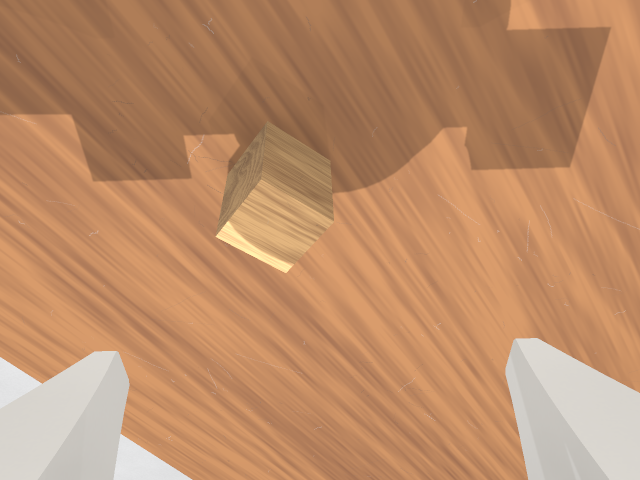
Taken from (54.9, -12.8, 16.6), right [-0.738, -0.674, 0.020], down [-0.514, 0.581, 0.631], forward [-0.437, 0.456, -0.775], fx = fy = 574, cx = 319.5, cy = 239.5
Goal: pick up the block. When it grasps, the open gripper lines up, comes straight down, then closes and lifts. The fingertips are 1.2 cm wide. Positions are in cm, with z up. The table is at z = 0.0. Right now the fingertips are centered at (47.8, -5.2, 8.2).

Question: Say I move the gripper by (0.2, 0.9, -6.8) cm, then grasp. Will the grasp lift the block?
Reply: Yes.
